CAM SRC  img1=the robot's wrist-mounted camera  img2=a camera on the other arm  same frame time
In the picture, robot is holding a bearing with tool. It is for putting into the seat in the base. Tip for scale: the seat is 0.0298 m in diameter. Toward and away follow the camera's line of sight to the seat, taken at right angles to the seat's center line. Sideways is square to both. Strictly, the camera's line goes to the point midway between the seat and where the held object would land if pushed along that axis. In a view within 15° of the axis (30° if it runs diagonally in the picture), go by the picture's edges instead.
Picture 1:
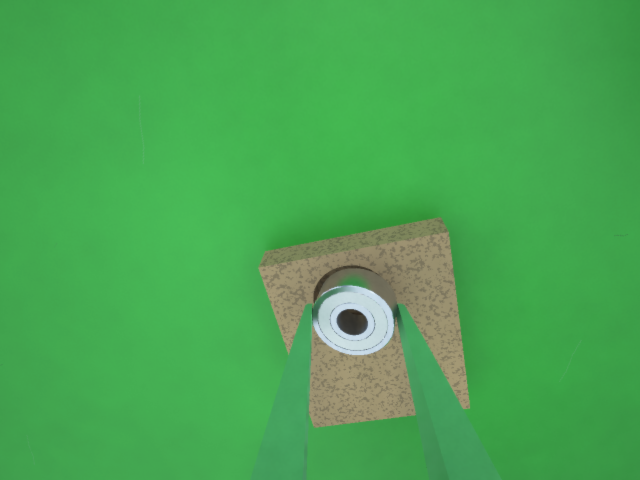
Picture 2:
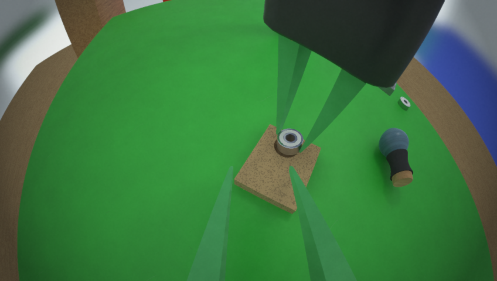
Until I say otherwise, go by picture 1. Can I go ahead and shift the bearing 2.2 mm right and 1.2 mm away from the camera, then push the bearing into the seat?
Not yet. That move goes the wrong way. Swing the bearing's tail end 9 deg right, pivoting on its leading end. Move the bearing 2.2 mm left and 1.2 mm away from the camera. Then guide it straight in.
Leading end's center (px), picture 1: (357, 302)
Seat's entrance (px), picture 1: (351, 299)
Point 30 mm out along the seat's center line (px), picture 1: (351, 350)
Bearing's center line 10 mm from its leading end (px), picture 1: (353, 318)
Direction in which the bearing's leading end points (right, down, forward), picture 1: [0.22, -0.43, 0.88]
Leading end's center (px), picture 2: (289, 145)
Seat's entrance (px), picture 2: (286, 146)
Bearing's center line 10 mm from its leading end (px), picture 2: (290, 139)
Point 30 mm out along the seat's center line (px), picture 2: (292, 130)
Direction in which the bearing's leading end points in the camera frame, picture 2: [0.08, 0.65, 0.75]
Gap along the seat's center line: 4.2 mm
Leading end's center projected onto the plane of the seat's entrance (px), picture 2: (288, 146)
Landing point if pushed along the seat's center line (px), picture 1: (357, 296)
